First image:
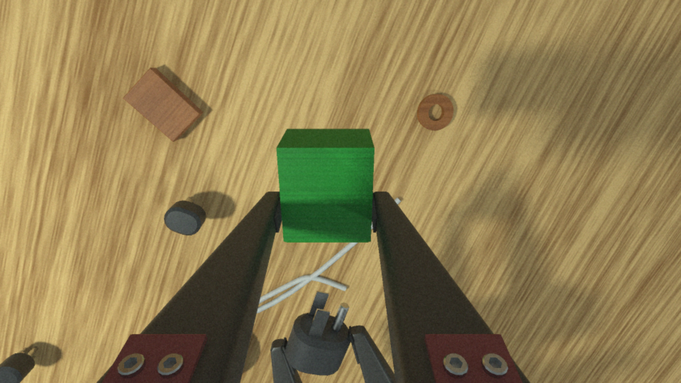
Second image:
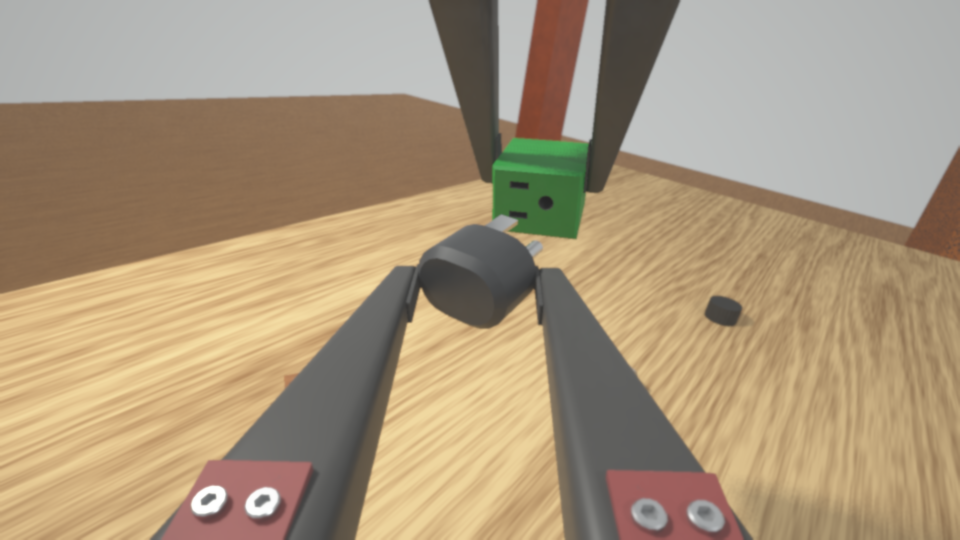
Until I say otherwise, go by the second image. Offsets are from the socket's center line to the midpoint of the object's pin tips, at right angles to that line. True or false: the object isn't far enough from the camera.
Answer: True
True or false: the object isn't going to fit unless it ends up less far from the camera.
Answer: False
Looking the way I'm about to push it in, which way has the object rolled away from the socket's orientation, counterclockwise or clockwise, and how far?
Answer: Clockwise, 4°.
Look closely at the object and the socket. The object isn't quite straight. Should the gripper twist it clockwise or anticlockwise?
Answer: anticlockwise
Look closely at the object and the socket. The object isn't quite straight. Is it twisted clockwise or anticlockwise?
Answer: clockwise
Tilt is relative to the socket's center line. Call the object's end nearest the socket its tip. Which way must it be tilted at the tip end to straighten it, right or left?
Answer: left
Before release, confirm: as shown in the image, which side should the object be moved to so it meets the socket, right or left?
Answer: Left
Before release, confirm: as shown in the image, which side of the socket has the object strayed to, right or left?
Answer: Right
